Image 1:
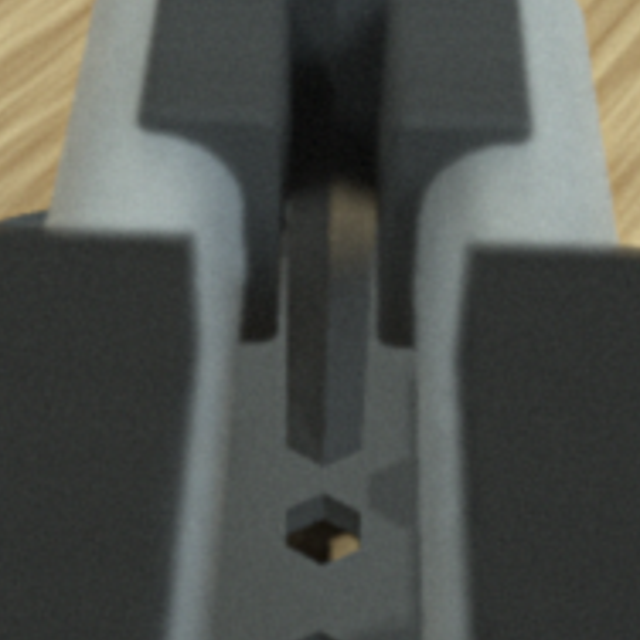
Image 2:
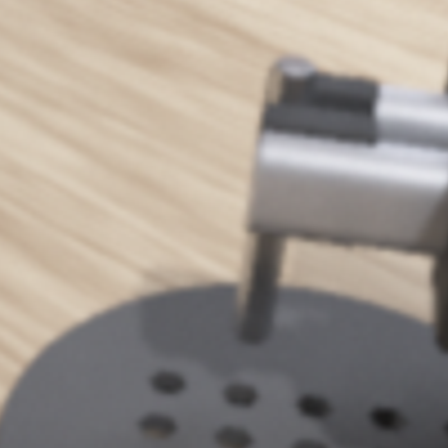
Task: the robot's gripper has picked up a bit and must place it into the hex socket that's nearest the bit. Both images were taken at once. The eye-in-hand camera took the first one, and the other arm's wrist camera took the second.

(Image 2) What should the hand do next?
It's lined up and straight, so guide it straight in.
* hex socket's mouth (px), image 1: [322, 528]
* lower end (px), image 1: [324, 434]
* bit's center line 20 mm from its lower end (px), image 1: [330, 249]
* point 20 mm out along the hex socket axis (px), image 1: [328, 368]
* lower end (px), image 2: [250, 335]
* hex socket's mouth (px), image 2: [240, 394]
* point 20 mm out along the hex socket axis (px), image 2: [256, 297]
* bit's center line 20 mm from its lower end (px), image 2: [267, 231]
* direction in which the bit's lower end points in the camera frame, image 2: [-0.08, 0.81, 0.58]
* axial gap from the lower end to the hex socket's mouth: 12 mm
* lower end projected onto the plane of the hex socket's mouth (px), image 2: [240, 395]
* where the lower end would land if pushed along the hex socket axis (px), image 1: [321, 529]
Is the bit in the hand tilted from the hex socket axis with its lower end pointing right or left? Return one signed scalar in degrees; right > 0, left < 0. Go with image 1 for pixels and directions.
0
